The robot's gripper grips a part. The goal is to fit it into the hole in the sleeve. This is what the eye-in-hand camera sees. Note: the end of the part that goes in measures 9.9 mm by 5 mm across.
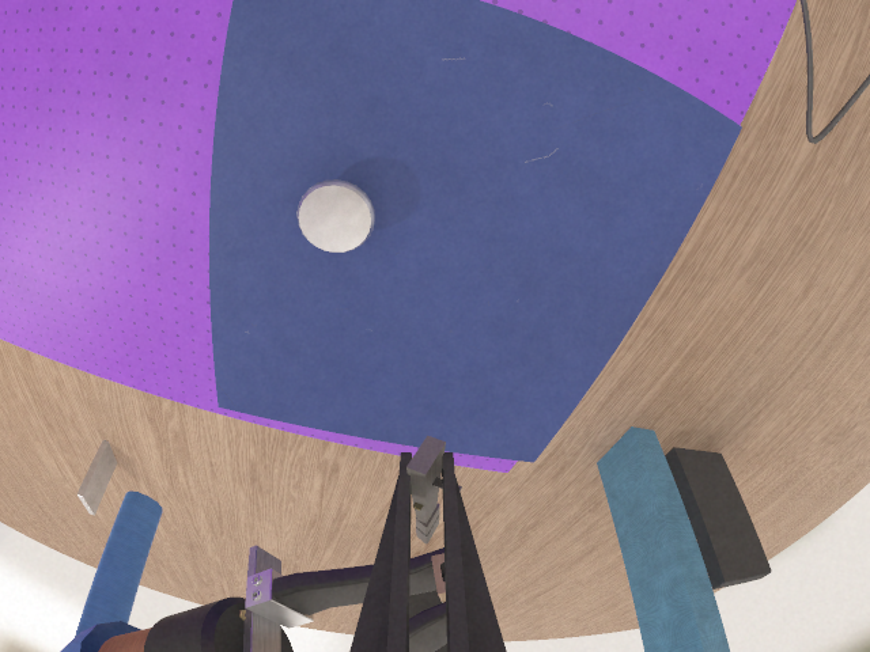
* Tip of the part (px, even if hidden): (426, 531)
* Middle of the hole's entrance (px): (449, 571)
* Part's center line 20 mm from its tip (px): (426, 499)
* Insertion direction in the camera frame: [0.17, 0.84, 0.52]
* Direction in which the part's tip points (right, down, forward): [-0.01, 0.83, 0.56]
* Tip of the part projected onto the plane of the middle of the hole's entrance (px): (431, 543)
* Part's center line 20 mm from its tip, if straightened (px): (415, 498)
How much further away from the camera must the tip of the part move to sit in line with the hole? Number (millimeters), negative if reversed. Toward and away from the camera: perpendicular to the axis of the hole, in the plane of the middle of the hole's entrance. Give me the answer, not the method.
-13
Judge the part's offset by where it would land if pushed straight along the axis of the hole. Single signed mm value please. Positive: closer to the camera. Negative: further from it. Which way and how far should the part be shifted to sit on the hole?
13
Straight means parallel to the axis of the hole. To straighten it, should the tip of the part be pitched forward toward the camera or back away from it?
The tip should be pitched forward toward the camera.
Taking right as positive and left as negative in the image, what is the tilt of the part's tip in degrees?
-9°
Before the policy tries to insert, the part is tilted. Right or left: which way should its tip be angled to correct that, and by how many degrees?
Right, 9 degrees
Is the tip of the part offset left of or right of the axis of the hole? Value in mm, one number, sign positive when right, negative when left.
-2
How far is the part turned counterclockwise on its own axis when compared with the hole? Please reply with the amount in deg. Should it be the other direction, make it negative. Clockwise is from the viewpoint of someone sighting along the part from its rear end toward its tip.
-34
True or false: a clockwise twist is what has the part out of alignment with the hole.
True
